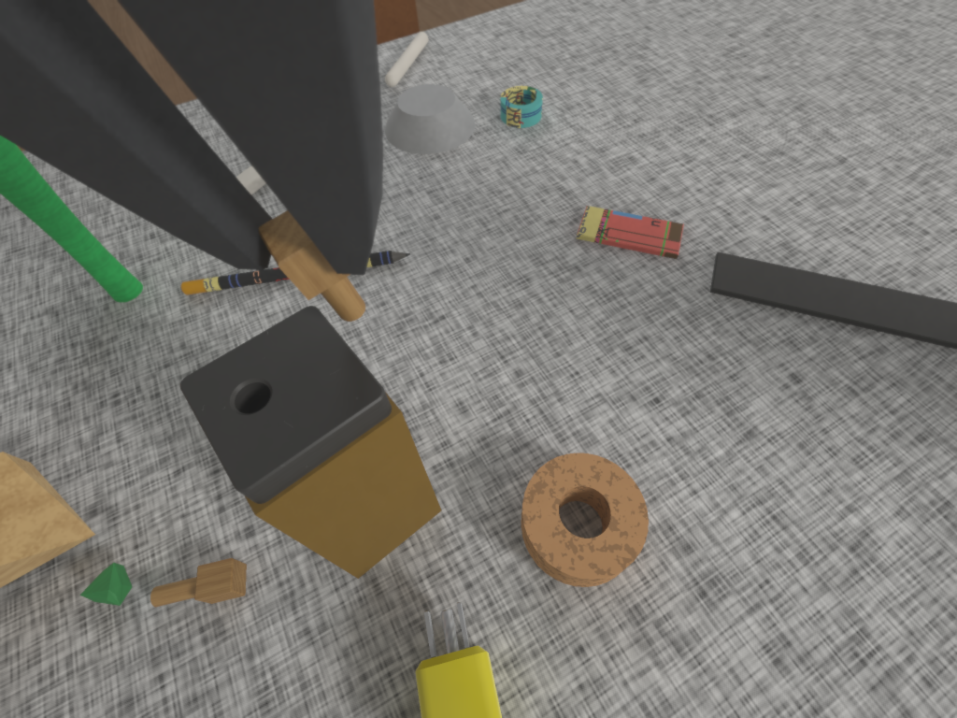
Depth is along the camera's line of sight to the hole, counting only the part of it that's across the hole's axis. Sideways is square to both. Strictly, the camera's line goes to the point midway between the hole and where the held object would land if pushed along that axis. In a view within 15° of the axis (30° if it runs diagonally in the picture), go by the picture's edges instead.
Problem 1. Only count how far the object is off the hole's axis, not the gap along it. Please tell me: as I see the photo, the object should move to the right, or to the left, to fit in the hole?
To the left

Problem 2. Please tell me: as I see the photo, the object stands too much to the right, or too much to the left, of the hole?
Too much to the right

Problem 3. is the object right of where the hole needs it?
yes

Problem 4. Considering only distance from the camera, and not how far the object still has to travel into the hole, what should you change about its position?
Move it closer to the camera

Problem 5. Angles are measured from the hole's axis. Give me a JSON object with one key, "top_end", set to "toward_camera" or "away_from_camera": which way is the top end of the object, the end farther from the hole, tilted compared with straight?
{"top_end": "toward_camera"}

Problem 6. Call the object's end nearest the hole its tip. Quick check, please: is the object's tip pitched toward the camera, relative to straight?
No

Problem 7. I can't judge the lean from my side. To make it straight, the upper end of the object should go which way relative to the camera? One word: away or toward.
away

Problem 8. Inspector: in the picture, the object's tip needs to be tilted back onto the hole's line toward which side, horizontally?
Left
